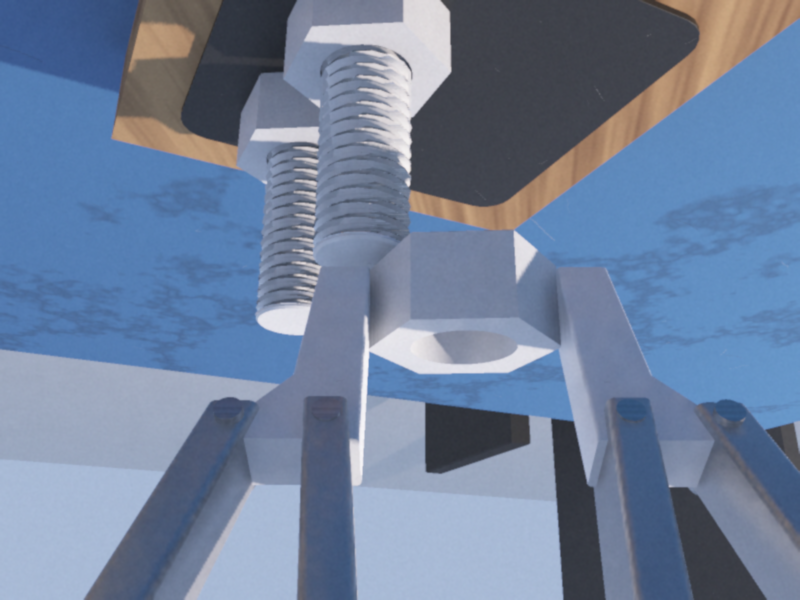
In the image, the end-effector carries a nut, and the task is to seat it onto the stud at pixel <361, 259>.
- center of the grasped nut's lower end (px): (461, 267)
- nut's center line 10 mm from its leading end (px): (463, 314)
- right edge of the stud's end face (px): (407, 259)
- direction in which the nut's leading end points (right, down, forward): [0.01, -0.93, 0.38]
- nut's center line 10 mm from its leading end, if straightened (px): (463, 314)
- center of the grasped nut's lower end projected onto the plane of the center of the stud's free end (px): (461, 261)

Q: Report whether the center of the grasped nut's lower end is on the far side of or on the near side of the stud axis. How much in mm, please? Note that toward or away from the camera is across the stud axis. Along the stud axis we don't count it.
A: 0.9 mm to the far side

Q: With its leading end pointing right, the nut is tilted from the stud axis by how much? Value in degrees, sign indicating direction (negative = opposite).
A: 0
